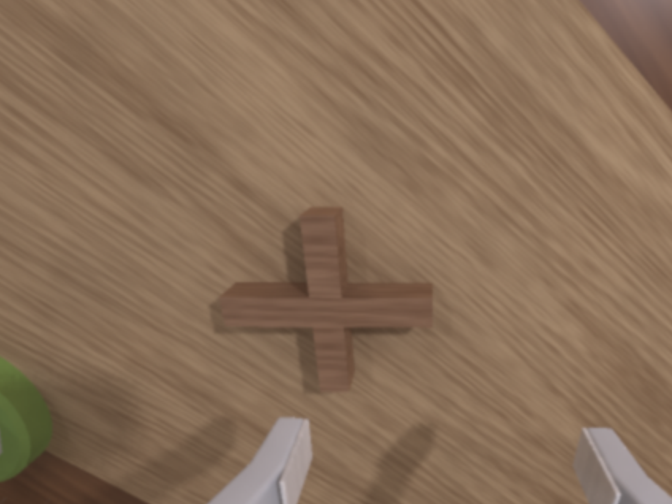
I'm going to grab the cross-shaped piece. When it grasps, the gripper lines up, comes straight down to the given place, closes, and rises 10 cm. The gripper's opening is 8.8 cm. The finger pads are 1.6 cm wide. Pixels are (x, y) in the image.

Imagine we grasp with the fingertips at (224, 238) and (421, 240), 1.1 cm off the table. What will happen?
It's held firmly, and lifts cleanly.
